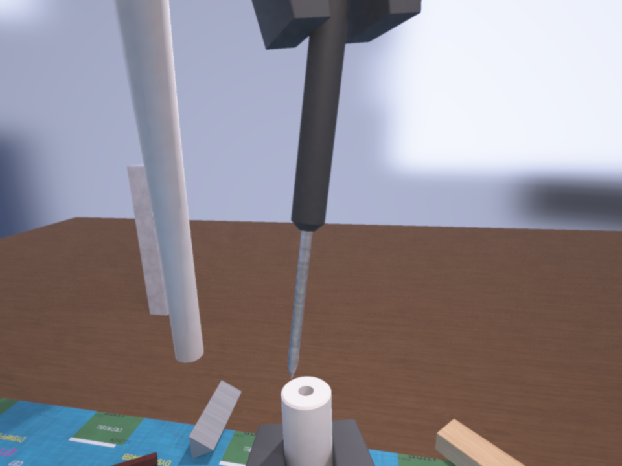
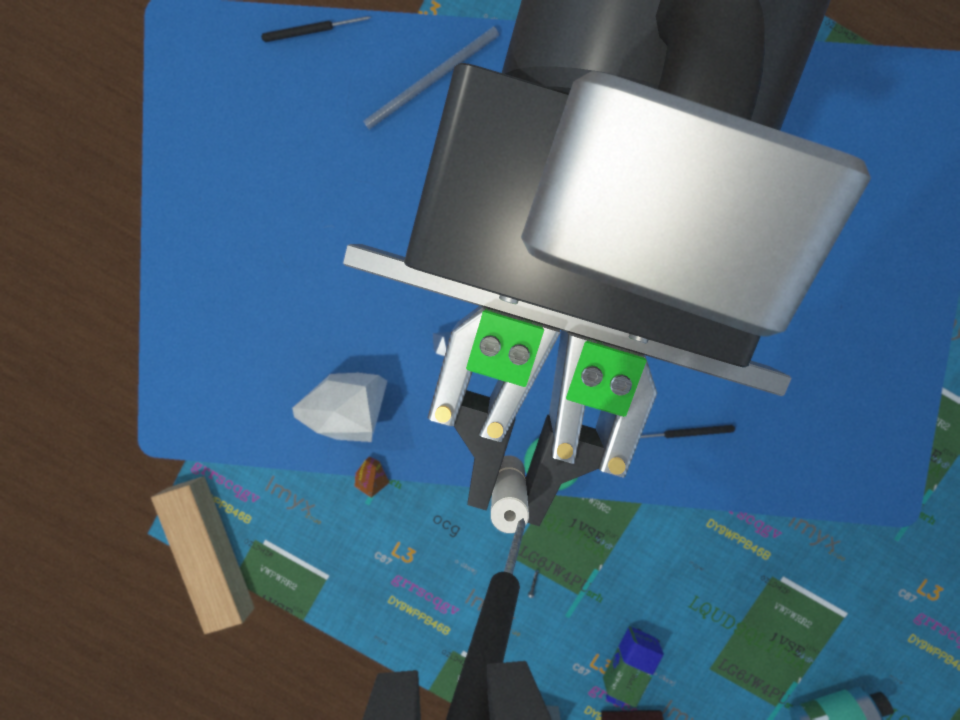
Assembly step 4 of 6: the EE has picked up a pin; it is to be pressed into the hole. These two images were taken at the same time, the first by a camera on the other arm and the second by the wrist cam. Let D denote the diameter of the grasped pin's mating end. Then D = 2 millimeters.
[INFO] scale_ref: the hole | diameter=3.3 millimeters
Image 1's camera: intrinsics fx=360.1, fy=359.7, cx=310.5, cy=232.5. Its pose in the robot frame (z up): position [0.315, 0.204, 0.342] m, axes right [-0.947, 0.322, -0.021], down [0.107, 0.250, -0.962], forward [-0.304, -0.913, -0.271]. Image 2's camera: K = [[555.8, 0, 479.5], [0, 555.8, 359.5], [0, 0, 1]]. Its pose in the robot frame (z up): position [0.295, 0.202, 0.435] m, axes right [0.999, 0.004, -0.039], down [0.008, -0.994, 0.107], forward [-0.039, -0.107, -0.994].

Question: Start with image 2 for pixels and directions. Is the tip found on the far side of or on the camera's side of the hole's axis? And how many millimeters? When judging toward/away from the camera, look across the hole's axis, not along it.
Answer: camera's side, 1.4 mm
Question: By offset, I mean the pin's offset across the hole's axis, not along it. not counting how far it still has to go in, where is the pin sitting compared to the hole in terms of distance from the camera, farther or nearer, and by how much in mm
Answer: nearer, 1.4 mm
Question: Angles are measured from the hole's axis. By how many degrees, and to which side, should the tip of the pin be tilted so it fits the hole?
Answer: 9° to the left
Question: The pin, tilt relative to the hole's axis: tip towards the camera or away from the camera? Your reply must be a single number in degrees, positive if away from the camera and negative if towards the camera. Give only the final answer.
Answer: 0
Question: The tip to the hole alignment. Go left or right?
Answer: left
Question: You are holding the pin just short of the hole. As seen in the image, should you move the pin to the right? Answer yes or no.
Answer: No
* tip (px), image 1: (291, 378)
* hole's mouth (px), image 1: (306, 390)
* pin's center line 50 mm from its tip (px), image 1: (319, 111)
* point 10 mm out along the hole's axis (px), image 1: (304, 346)
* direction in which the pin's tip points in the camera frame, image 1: [-0.11, 0.98, 0.16]
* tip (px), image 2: (523, 518)
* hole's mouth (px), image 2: (509, 515)
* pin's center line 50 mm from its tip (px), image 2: (487, 649)
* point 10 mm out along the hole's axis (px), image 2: (510, 533)
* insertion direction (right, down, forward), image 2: [0.04, -0.16, 0.99]
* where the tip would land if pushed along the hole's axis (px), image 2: (522, 510)
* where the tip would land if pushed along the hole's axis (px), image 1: (292, 399)
